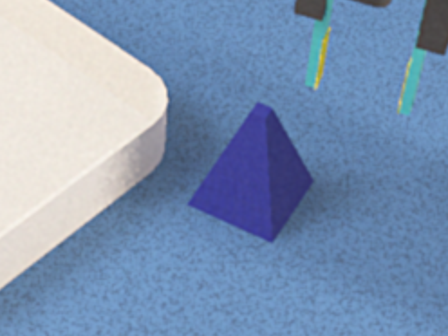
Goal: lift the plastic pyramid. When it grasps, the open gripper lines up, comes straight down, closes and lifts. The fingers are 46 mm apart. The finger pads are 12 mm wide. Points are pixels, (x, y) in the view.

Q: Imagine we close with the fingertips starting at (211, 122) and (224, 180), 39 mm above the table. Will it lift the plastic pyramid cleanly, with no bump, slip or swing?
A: No.
